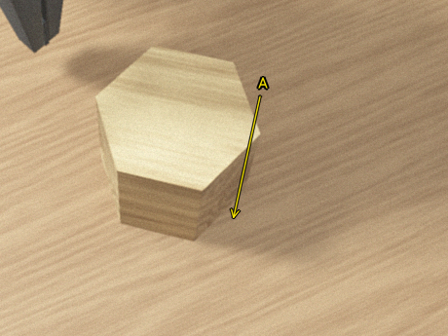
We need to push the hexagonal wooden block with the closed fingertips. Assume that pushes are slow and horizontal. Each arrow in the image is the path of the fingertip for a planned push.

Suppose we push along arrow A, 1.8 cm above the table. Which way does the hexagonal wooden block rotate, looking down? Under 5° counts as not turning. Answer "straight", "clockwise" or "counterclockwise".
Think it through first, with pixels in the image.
The push goes from (260, 96) to (233, 217).
In the image, it goes mostly down.
The center of mass is at (174, 146). Projected to the push's height, it's at (173, 151).
The push's line passes right of the center of mass.
Pushing down, right of the center of mass, turns it clockwise.
Answer: clockwise
